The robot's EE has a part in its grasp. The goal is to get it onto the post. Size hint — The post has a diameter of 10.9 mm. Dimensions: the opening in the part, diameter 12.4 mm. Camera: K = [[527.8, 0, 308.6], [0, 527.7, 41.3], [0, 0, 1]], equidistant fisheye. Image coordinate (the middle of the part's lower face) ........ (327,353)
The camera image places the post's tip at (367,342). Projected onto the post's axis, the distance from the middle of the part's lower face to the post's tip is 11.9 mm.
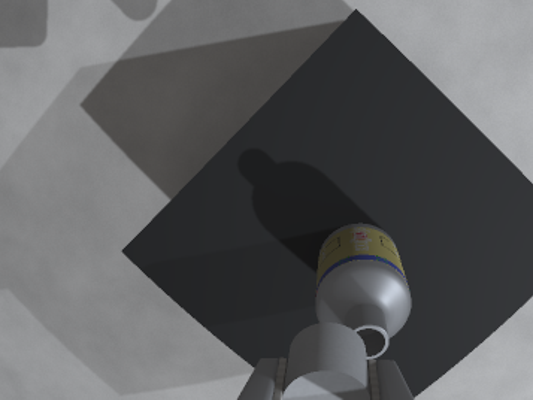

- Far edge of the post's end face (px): (368,359)
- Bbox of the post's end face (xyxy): [345, 325, 389, 359]
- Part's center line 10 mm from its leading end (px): (327,377)
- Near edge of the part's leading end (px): (325,321)
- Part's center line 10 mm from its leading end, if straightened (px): (327,377)
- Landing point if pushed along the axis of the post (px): (328,327)
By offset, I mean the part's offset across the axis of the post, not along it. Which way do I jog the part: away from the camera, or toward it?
away
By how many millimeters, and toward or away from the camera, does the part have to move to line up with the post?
5 mm away from the camera.
